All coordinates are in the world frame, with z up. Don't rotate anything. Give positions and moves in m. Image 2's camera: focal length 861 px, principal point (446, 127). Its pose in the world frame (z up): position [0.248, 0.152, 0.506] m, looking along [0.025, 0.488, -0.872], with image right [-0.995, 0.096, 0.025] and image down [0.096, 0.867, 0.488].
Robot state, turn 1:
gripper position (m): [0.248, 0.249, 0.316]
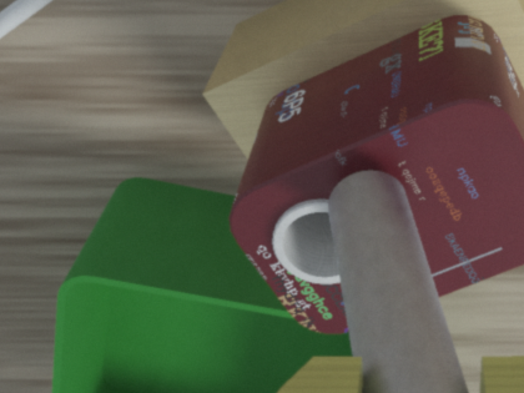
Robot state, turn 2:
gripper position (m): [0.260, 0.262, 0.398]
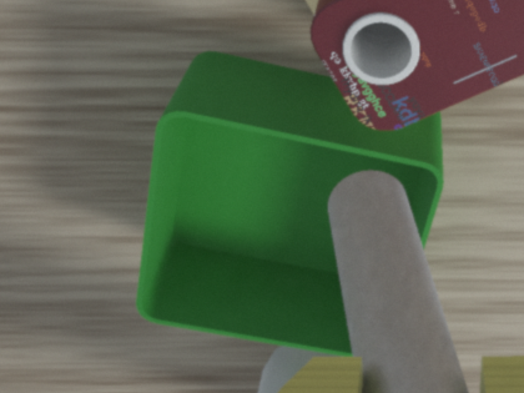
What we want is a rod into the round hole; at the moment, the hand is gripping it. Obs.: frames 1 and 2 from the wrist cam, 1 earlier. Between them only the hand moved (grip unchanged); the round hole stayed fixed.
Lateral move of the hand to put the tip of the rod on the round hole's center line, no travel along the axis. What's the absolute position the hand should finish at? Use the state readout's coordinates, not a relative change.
[0.260, 0.262, 0.398]
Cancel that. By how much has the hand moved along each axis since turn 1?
[0.012, 0.013, 0.082]
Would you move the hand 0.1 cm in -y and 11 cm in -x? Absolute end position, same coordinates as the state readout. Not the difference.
[0.150, 0.261, 0.398]
